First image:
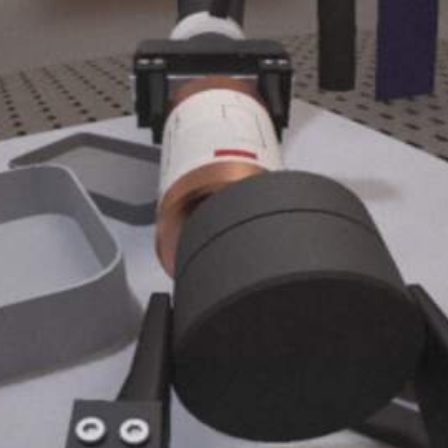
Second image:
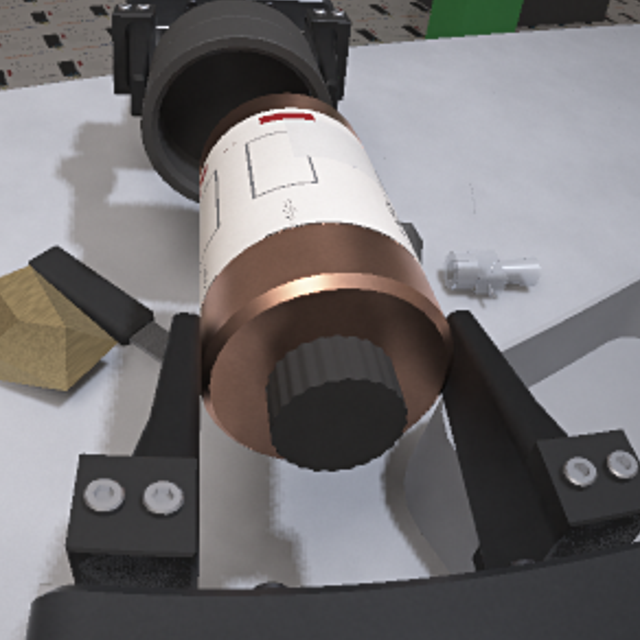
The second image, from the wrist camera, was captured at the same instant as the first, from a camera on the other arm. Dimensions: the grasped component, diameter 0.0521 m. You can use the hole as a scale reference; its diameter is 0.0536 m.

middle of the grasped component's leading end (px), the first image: (230, 248)
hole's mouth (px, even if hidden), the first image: (277, 260)
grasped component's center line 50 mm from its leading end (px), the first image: (222, 172)
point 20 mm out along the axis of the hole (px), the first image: (269, 225)
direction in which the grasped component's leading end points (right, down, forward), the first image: [0.01, 0.54, -0.84]
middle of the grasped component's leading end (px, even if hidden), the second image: (281, 168)
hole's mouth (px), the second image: (237, 128)
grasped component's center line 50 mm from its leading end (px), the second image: (301, 252)
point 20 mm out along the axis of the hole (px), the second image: (240, 156)
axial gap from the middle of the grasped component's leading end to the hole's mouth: 15.5 mm
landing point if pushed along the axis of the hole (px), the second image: (277, 145)
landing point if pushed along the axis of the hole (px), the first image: (233, 276)
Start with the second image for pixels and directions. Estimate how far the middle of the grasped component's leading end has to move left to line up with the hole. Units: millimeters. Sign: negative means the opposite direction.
12.2
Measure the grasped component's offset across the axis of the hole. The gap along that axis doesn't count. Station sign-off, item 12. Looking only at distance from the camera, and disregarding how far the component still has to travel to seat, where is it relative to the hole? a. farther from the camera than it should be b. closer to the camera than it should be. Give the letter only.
a
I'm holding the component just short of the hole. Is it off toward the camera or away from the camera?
It's off away from the camera.
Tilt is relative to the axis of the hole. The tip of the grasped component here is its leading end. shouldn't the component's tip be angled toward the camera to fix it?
yes
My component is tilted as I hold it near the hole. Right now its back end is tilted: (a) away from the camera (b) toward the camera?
b
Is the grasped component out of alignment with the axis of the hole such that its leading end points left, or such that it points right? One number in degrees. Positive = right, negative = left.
-1
